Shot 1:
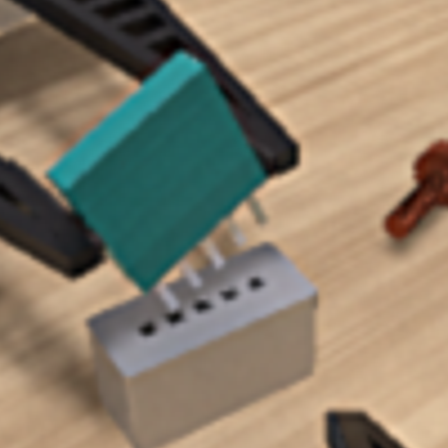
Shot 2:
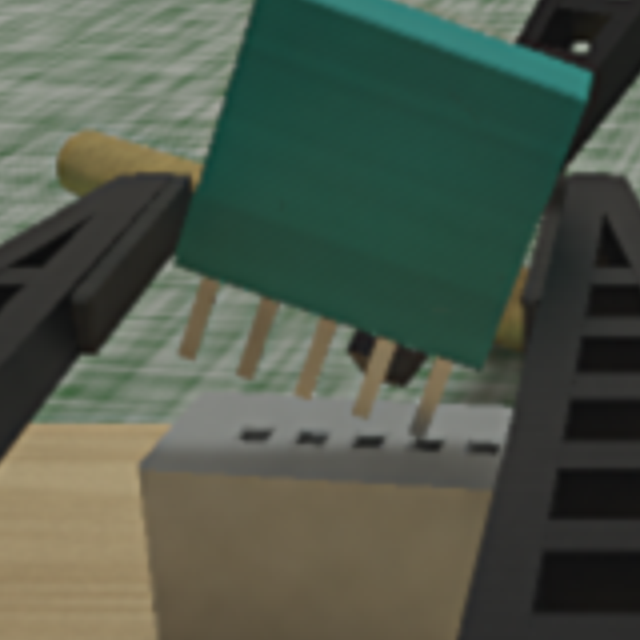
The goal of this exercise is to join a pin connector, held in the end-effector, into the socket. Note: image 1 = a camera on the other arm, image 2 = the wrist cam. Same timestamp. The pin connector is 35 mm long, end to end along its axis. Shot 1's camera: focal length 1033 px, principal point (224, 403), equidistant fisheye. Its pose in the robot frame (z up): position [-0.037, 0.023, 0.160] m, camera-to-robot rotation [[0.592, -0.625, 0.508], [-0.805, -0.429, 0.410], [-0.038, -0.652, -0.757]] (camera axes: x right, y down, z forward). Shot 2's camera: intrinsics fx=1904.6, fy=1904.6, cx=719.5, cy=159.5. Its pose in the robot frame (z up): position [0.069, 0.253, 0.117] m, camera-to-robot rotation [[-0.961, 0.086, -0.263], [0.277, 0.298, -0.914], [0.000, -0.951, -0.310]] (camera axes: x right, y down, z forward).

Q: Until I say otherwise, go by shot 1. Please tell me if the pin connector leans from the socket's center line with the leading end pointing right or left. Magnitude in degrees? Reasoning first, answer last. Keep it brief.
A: Leading end at (218, 263)
30 mm back along its center line: (139, 141)
If it were straight, that would be at (209, 108)
The difference has a component of 72.2 px left
At about 7.01 px/mm, that's 72.2 / 7.01 = 10.3 mm
Its rear end leans asin(10.3 / 30) = 20° that way, so its leading end points right
Final answer: 20° right
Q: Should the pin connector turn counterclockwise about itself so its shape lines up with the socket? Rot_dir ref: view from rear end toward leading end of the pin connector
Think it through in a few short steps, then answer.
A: Across its leading end, its midline runs from (170, 308) to (266, 218)
Matched to the socket, that would run from (165, 304) to (270, 222)
So it's rolled about 7° counterclockwise
Final answer: No
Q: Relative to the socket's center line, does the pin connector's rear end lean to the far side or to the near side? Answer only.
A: Near side
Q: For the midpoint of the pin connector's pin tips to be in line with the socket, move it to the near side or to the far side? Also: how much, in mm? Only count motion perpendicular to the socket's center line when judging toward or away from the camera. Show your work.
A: Shot 1: leading end at (218, 263), socket at (202, 304)
Shot 2: leading end at (303, 393), socket at (368, 439)
Let g be the gap along the axis, d the offset away from shot 1's camera, and s the offset to the right in shot 1
s ≈ 3.1 mm
In shot 1 it looks 6.6 mm out along the axis: 0.72 g + 0.69 d - 0.01 s = 6.6
In shot 2 it looks 4.3 mm out along the axis: 0.9 g - 0.3 d + 0.32 s = 4.3
Solving: g = 5.1 mm, d = 4.3 mm
Final answer: 4.3 mm to the near side
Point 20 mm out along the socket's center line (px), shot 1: (195, 209)
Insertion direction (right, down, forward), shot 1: [0.04, 0.65, 0.76]
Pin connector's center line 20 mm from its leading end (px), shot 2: (373, 192)
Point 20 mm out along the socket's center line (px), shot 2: (354, 222)
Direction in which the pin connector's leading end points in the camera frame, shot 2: [-0.36, 0.86, 0.36]
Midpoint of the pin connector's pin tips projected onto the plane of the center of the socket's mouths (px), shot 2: (307, 448)
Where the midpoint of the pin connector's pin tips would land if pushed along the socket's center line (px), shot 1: (219, 286)
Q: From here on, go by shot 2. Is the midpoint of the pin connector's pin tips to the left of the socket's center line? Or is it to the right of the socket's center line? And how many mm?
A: 5.2 mm left
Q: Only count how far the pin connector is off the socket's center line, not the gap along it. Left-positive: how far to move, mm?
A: -5.2 mm
